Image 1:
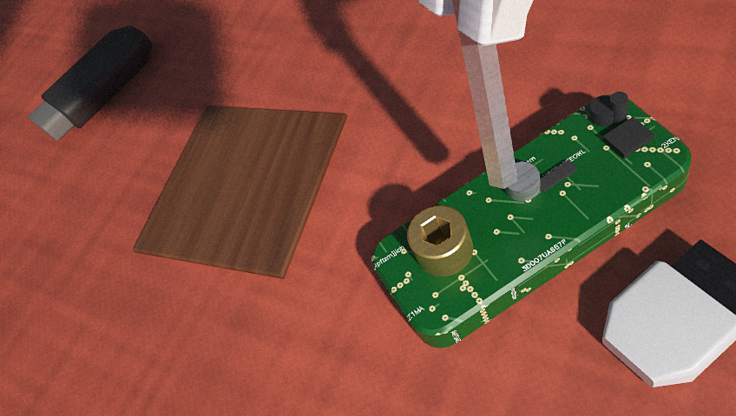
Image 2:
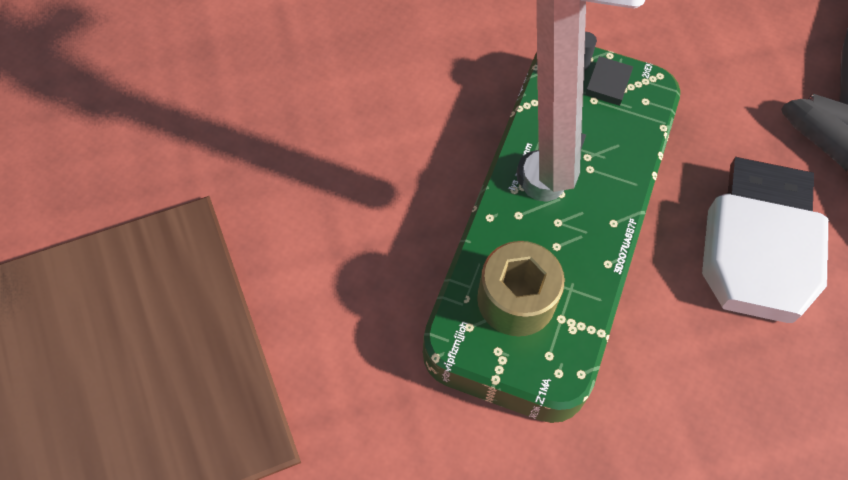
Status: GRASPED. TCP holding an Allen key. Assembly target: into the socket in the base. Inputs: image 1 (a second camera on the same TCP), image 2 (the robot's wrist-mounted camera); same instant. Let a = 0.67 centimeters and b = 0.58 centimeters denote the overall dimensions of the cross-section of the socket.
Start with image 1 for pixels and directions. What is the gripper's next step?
Swing the Allen key's upper end 3.1° to the left and 13.0° nearer to the camera, pivoting on its tip. Shift the Allen key 16.0 mm to the left and 5.4 mm nearer to the camera. Then slide it straight in.
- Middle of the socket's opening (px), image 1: [436, 230]
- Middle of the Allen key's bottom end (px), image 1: [503, 179]
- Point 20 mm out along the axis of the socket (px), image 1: [413, 176]
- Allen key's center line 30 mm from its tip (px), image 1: [480, 52]
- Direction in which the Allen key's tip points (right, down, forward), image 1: [0.27, 0.70, 0.66]
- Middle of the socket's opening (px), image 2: [523, 276]
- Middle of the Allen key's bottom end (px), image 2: [559, 178]
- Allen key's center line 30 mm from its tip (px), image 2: [561, 25]
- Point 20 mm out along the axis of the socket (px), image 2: [542, 213]
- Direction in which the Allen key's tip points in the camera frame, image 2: [0.11, 0.61, 0.79]
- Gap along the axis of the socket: 2.5 mm
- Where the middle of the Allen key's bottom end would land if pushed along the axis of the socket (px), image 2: [556, 186]
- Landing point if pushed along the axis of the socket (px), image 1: [504, 186]
